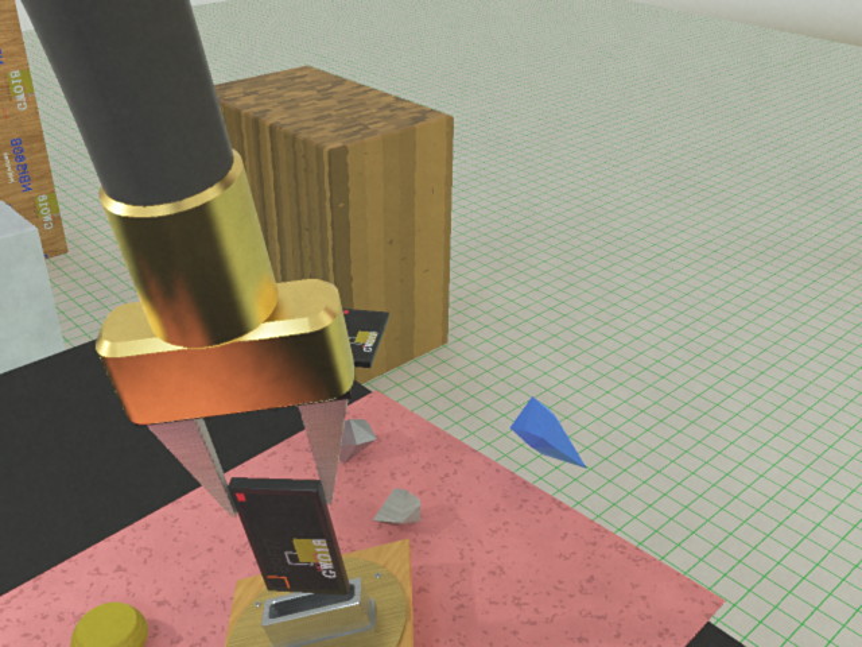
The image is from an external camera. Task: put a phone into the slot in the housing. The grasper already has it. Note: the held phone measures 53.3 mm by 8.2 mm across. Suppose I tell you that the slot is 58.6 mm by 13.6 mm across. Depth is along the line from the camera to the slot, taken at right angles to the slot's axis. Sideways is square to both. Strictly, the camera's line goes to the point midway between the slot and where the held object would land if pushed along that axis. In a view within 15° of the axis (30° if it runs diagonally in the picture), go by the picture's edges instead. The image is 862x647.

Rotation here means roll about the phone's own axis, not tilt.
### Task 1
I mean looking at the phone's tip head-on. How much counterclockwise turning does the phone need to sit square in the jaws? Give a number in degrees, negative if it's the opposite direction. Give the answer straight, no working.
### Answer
-12
